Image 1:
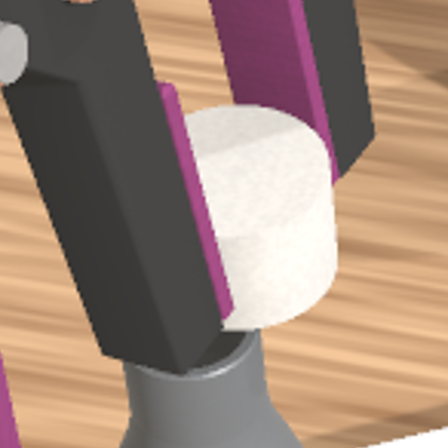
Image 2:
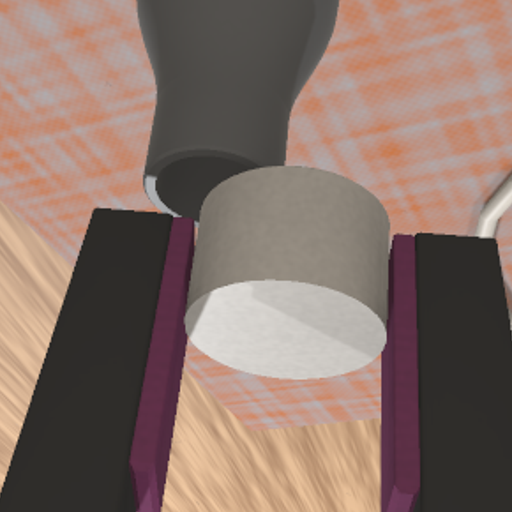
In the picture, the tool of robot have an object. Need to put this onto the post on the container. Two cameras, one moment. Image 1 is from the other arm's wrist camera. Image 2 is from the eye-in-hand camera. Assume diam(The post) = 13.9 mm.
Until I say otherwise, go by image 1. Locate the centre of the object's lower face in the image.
[243, 265]
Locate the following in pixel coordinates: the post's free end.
[188, 327]
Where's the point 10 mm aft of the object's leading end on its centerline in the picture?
[234, 189]
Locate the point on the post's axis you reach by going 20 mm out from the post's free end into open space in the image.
[167, 173]
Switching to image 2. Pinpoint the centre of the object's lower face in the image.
[294, 223]
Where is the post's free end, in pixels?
[212, 192]
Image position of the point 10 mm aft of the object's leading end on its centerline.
[286, 310]
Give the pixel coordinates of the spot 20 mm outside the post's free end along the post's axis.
[188, 373]
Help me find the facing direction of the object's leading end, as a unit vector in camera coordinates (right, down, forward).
[0.09, -0.85, 0.52]
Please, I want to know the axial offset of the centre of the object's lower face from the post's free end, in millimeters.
1.9
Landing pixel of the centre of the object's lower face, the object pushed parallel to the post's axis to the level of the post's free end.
[295, 207]
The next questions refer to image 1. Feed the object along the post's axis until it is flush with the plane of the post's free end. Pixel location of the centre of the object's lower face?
[245, 278]
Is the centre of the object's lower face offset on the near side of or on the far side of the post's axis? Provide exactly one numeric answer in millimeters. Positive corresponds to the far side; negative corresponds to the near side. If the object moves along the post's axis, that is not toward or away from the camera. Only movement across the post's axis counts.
5.9
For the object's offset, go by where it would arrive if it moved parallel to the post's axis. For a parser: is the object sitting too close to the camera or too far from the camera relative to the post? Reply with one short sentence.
It is too far from the camera.
